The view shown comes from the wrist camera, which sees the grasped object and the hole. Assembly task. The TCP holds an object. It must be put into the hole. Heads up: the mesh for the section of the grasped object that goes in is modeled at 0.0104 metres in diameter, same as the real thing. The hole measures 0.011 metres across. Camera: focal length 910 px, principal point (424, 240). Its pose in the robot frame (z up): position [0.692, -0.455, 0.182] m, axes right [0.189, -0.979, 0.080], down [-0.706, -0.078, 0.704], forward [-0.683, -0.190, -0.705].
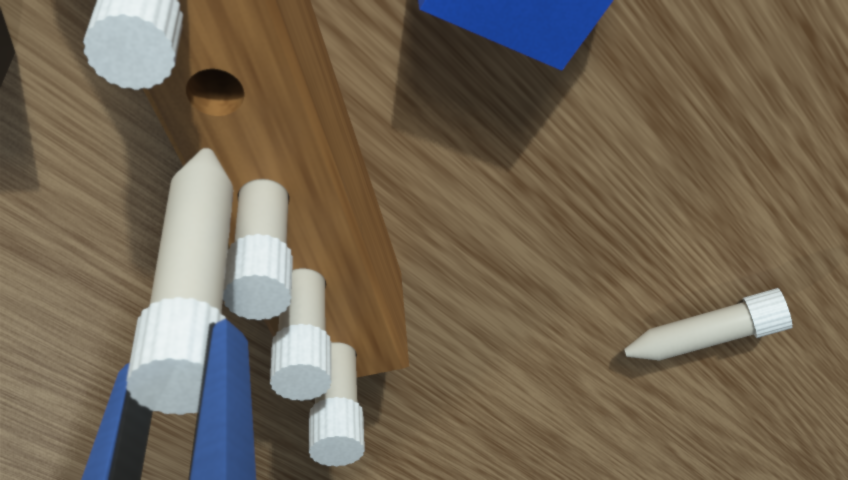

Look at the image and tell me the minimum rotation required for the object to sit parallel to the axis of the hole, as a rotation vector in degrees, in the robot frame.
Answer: [0, 0, 0]

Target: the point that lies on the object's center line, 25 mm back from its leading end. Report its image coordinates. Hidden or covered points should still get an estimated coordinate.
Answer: (193, 255)

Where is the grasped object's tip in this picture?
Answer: (206, 154)

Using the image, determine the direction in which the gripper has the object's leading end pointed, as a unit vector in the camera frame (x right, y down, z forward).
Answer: [-0.08, -0.70, 0.71]

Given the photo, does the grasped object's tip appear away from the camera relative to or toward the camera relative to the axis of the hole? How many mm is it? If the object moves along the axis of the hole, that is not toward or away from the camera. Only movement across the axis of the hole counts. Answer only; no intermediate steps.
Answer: 0.0 mm

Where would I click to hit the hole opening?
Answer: (215, 92)

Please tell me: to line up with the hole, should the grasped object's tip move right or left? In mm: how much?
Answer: 0.0 mm

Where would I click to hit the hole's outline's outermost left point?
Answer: (185, 87)

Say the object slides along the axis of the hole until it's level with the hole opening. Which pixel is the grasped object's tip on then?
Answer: (215, 92)

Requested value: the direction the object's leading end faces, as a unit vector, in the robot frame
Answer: [0.00, 0.00, -1.00]

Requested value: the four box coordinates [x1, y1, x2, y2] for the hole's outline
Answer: [185, 68, 244, 115]

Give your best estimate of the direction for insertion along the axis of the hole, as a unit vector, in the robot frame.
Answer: [0.00, 0.00, -1.00]
